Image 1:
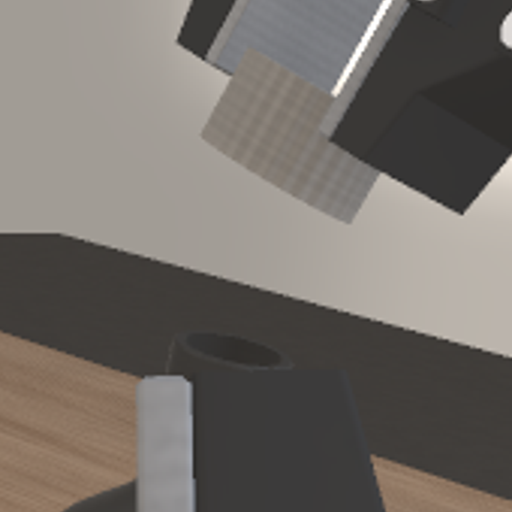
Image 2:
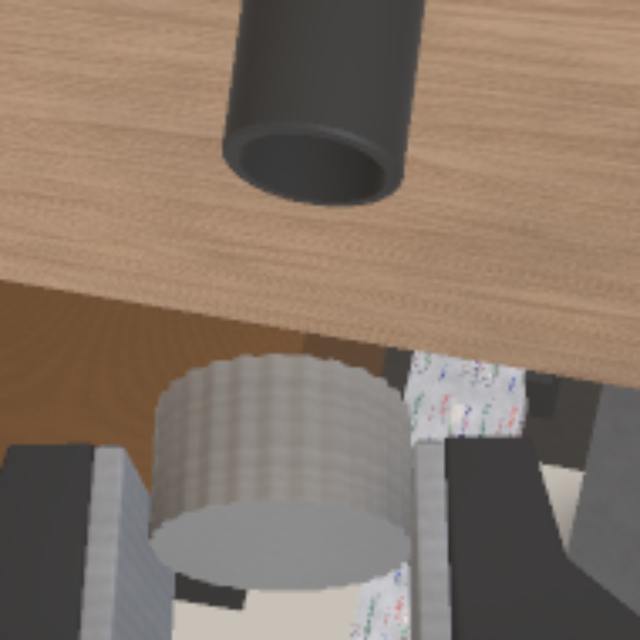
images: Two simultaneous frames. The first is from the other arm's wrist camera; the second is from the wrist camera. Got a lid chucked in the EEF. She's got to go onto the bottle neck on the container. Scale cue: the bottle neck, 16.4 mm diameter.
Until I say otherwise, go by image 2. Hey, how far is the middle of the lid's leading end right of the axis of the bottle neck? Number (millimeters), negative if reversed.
0.4
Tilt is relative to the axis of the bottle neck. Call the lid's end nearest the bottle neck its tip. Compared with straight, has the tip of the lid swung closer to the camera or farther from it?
farther
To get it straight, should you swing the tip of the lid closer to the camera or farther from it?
closer
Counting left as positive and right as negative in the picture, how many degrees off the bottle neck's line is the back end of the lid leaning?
-6°
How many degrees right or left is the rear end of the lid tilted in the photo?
6° right.
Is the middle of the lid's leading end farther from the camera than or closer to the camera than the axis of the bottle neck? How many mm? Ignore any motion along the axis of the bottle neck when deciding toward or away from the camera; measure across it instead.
closer, 0.2 mm
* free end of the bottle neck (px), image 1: (233, 349)
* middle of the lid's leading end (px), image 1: (275, 179)
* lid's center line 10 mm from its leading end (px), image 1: (315, 108)
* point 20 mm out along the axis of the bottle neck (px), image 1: (267, 199)
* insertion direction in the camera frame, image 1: [-0.20, 0.90, 0.38]
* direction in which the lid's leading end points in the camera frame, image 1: [-0.49, 0.82, 0.29]
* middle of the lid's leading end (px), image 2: (284, 419)
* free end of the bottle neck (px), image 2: (312, 170)
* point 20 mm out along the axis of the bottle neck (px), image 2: (283, 389)
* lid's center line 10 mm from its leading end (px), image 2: (282, 524)
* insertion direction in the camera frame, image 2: [0.12, -0.99, 0.05]
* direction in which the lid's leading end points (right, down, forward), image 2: [-0.01, -0.95, 0.33]
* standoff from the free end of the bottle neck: 22.7 mm
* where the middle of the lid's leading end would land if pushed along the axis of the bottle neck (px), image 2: (317, 170)
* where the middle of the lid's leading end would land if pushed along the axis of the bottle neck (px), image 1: (236, 350)
